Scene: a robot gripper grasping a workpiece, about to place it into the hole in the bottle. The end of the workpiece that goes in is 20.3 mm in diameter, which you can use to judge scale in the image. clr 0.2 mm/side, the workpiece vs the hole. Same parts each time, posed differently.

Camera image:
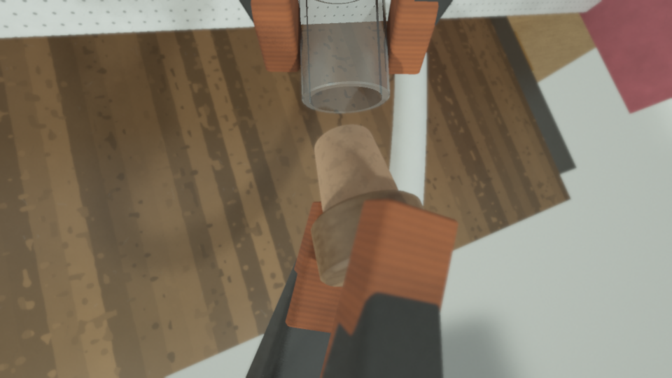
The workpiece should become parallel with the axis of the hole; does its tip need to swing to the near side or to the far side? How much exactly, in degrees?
near side, 26.4°
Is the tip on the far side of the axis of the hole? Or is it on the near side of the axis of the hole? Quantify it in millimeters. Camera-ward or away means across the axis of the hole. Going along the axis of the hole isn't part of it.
far side, 2.3 mm
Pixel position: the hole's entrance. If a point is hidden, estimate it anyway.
(345, 100)

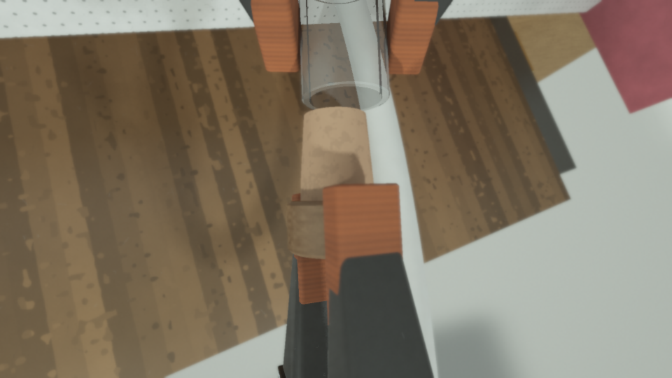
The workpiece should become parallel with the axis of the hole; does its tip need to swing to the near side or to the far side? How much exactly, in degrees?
far side, 1.3°
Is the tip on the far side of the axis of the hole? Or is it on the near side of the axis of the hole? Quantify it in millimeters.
near side, 1.4 mm
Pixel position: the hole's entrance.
(345, 100)

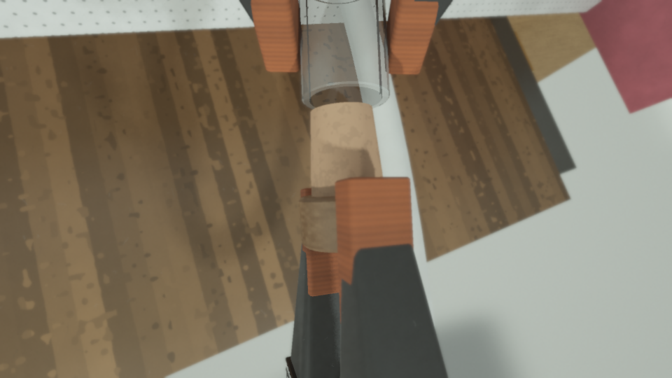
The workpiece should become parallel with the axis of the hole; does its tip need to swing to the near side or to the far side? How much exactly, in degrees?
far side, 4.2°
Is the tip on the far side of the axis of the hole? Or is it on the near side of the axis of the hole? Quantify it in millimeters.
near side, 1.1 mm
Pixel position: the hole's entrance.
(345, 100)

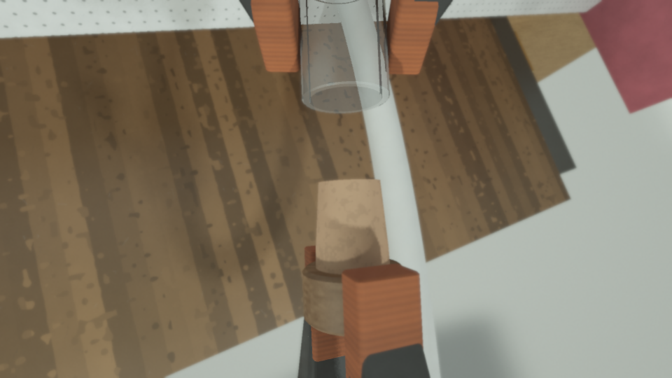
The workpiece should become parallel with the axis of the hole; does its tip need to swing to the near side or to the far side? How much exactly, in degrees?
0.0°
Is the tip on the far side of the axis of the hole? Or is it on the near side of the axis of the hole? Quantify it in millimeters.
0.0 mm
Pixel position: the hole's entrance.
(345, 100)

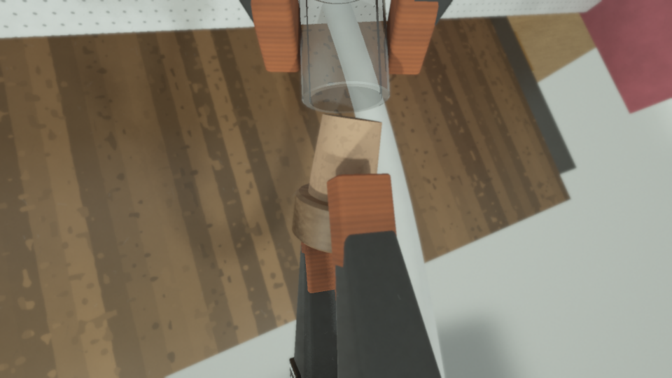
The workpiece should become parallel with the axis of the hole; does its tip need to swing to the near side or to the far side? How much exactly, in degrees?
far side, 18.0°
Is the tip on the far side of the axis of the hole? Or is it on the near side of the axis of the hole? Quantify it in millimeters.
far side, 1.5 mm
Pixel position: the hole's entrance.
(345, 100)

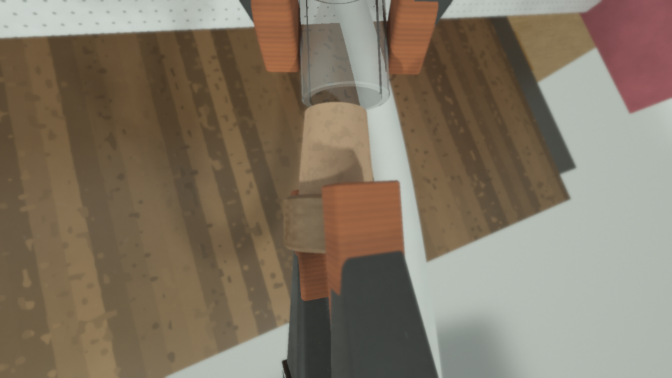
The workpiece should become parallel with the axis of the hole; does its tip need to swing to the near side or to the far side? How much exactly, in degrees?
near side, 2.1°
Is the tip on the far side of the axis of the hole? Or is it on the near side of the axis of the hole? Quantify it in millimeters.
near side, 1.1 mm
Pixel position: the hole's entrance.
(345, 100)

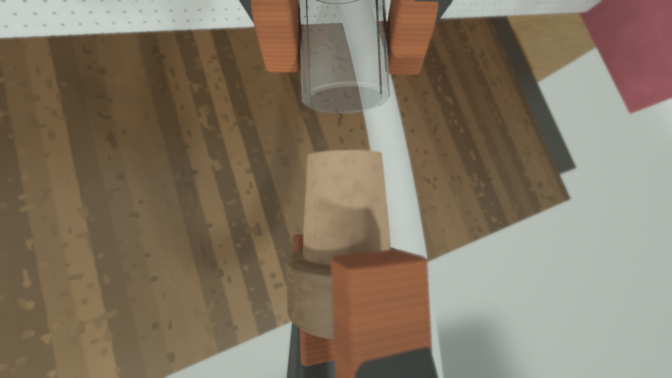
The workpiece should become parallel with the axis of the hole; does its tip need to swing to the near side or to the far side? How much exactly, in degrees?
far side, 3.0°
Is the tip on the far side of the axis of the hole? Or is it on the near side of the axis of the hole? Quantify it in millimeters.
near side, 14.0 mm
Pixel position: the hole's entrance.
(345, 100)
